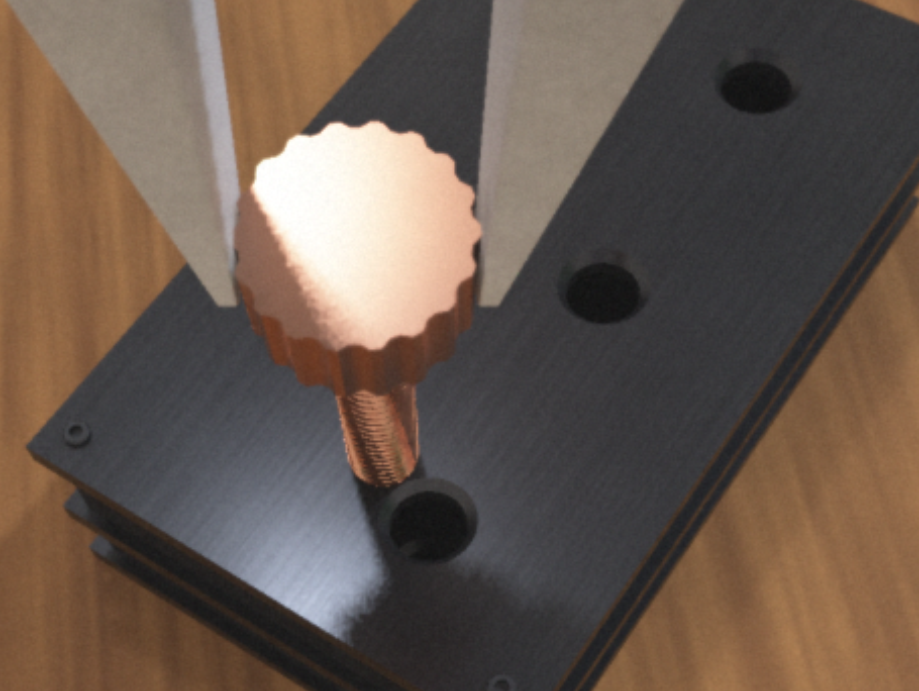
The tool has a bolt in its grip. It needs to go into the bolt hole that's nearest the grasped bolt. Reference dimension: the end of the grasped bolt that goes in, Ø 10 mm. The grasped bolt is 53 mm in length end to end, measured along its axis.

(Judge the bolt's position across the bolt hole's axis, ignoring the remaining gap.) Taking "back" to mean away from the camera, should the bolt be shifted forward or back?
forward

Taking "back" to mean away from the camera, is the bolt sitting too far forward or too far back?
too far back

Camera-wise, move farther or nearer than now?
Nearer

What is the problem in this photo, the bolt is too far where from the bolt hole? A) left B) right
A

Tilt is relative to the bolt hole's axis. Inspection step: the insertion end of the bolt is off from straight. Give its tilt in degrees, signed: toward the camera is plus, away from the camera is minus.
-10°

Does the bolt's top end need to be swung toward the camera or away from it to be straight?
The top end needs to be swung away from the camera.

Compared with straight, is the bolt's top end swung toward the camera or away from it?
The top end is swung toward the camera.
